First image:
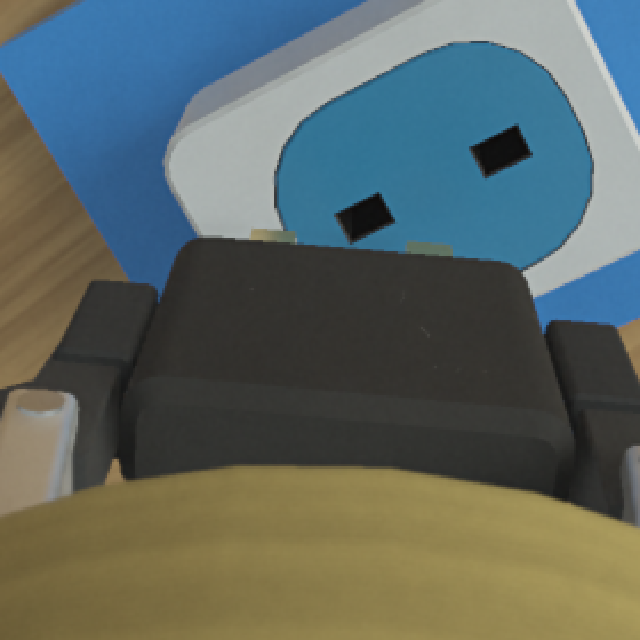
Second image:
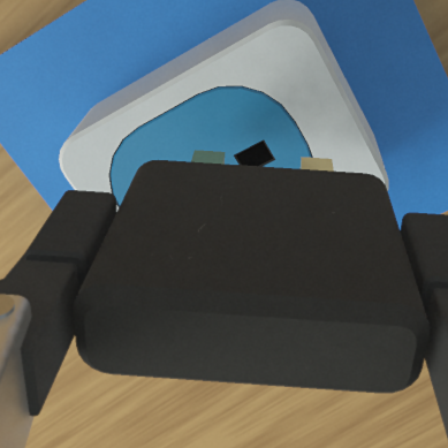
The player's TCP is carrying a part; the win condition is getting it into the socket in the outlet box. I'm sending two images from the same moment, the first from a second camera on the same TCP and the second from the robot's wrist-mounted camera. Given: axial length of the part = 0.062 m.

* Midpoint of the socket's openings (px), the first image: (431, 185)
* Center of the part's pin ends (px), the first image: (350, 248)
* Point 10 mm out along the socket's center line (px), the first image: (435, 208)
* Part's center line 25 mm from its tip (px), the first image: (347, 318)
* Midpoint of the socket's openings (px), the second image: (211, 179)
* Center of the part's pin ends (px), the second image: (262, 162)
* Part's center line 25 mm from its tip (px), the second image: (258, 217)
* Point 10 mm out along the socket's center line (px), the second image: (207, 199)
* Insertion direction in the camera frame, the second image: [0.05, -0.48, 0.88]
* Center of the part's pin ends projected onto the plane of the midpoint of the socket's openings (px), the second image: (263, 149)
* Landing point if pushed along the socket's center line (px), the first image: (350, 230)
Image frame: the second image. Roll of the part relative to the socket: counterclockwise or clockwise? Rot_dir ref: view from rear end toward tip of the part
Clockwise
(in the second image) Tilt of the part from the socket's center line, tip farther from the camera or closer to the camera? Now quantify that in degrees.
0°
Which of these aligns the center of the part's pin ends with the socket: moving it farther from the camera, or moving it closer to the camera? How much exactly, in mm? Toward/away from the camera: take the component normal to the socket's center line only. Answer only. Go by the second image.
9.1 mm farther
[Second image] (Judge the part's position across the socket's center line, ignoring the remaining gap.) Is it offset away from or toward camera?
Toward
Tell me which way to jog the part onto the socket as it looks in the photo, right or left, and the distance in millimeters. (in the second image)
Left, 10.3 millimeters
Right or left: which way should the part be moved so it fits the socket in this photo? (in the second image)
left
